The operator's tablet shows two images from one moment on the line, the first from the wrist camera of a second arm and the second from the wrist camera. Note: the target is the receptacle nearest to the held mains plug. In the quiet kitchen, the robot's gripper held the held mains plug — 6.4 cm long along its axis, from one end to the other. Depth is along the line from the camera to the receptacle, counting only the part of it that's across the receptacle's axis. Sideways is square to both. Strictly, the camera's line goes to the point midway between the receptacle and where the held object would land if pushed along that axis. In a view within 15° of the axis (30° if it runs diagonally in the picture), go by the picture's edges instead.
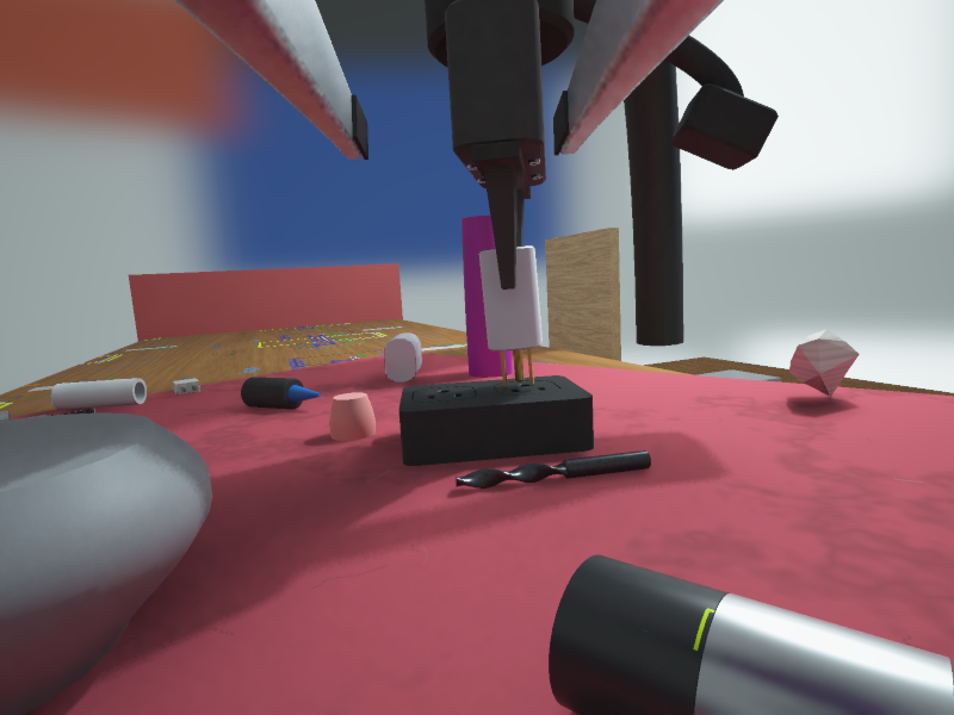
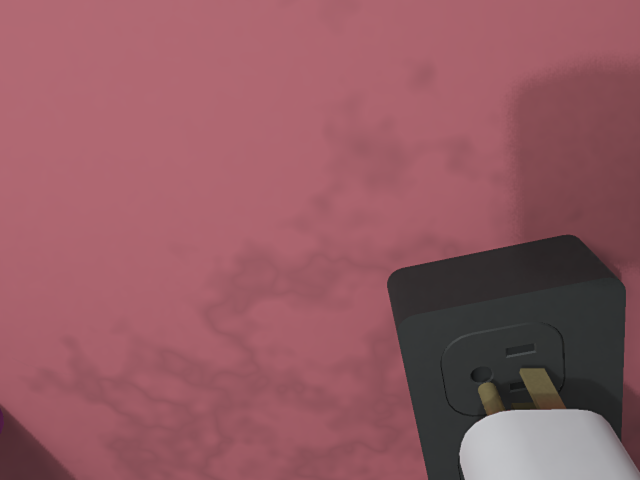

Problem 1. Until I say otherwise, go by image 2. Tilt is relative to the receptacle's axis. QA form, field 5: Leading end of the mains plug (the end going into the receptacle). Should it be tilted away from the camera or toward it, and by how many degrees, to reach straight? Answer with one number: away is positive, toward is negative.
3°

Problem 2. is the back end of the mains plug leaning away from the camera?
yes

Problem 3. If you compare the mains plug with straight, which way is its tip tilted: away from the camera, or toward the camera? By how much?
Toward the camera, 3 degrees

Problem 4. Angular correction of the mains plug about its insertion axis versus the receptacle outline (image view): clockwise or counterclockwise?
counterclockwise

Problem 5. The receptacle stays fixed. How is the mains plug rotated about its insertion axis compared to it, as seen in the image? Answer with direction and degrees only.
clockwise 14 degrees

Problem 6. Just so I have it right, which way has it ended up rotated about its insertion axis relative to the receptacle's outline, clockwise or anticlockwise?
Clockwise

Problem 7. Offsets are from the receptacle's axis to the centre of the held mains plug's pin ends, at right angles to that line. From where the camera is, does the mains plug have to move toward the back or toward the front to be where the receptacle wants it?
front

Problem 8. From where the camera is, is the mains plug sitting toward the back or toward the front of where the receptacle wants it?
back
